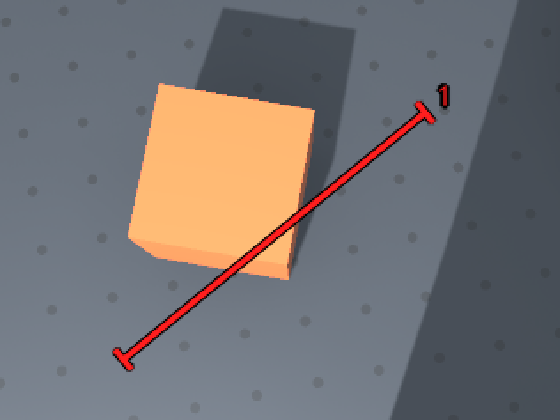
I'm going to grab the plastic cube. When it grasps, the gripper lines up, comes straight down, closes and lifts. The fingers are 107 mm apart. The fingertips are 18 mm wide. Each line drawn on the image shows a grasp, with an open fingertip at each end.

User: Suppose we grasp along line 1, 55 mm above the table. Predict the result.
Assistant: The fingers miss it, and close on air.
